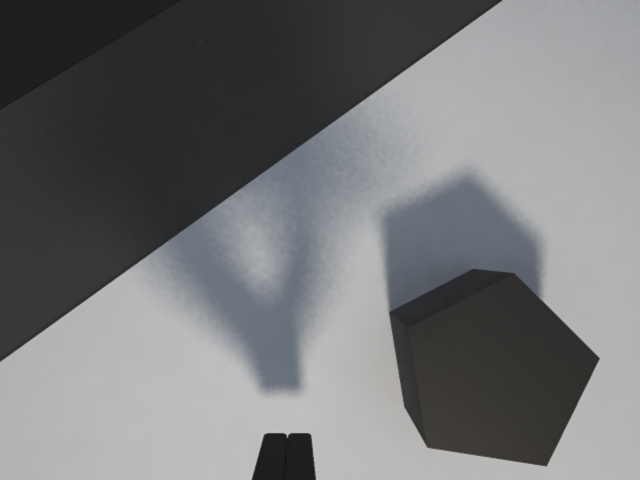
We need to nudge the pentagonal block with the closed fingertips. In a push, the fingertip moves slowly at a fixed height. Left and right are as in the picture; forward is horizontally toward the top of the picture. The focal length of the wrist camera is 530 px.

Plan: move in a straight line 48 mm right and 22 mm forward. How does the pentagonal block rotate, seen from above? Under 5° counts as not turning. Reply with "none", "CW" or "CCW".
none

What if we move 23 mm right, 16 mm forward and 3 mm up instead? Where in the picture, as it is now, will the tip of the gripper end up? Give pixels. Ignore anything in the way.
(363, 405)

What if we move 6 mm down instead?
(288, 451)

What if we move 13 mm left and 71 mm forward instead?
(246, 223)
